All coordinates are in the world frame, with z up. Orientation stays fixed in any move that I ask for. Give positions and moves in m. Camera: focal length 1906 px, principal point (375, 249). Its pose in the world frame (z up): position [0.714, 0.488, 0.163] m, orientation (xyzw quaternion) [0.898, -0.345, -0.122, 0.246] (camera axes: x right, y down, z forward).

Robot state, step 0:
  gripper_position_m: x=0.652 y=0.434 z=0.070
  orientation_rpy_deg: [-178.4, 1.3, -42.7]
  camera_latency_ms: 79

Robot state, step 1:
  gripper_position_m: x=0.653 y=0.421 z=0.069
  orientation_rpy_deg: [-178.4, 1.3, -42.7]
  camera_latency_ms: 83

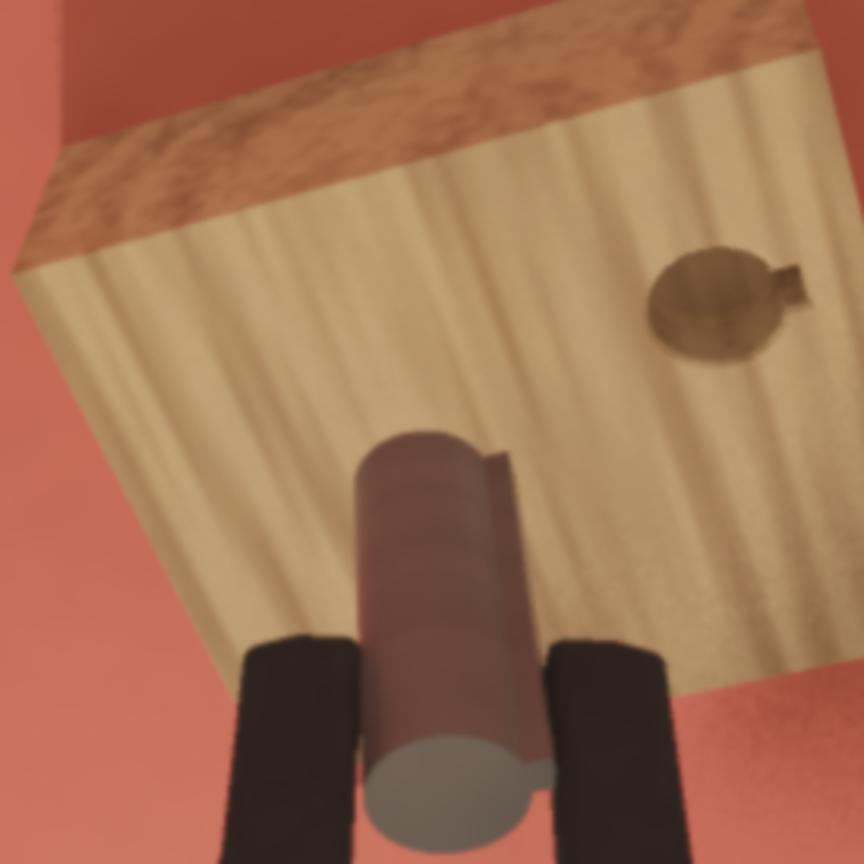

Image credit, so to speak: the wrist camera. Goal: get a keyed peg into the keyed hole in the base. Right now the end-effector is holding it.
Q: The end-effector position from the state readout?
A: x=0.653 y=0.421 z=0.069
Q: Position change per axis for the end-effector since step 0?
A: x=0.001 y=-0.013 z=-0.001
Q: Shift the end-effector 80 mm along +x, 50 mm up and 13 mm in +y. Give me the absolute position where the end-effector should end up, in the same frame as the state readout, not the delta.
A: x=0.733 y=0.434 z=0.119
